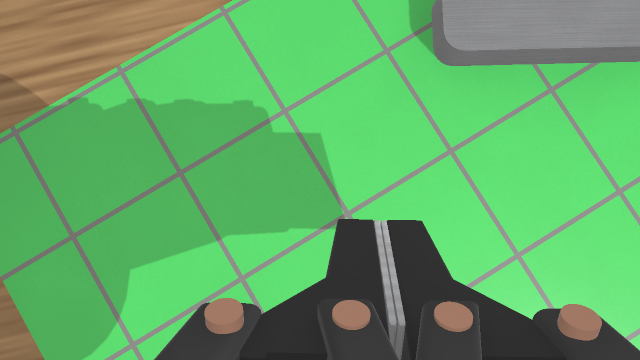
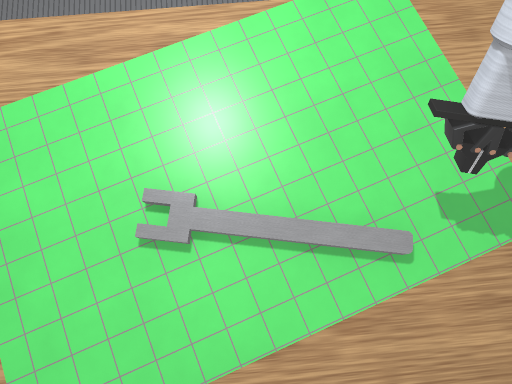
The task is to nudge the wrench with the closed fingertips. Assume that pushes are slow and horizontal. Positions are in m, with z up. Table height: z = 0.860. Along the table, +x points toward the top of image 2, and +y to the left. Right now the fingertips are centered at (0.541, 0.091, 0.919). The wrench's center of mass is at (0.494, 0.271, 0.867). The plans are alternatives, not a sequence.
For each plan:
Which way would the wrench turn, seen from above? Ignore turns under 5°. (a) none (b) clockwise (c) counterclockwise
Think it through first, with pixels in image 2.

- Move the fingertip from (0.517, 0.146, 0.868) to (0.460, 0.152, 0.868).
Center of mass: (262, 226)
Path: (385, 204) to (384, 261)
Looking along the push, its line passes 0.121 m left of the center of mass.
Pushing on the left turns it clockwise.
Answer: b

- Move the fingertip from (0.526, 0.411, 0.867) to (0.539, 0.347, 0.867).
Center of mass: (262, 226)
Path: (124, 194) to (187, 182)
Looking along the push, its line passes 0.059 m left of the center of mass.
Pushing on the left turns it clockwise.
Answer: b
